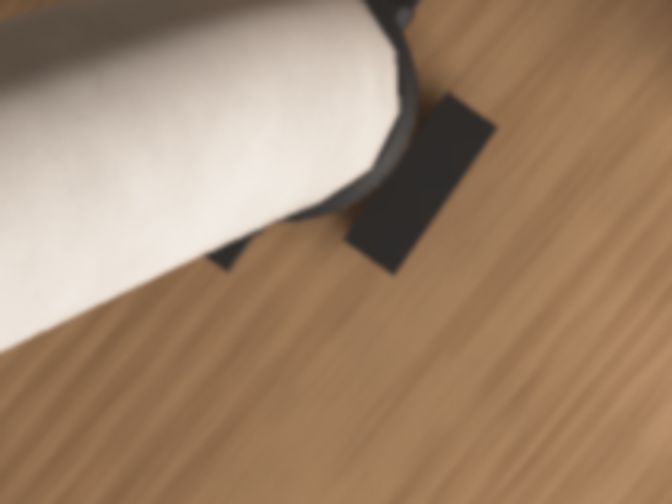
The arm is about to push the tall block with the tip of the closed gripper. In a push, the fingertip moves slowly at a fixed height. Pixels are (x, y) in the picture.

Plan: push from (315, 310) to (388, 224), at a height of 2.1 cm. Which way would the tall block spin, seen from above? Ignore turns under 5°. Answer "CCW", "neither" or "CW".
neither
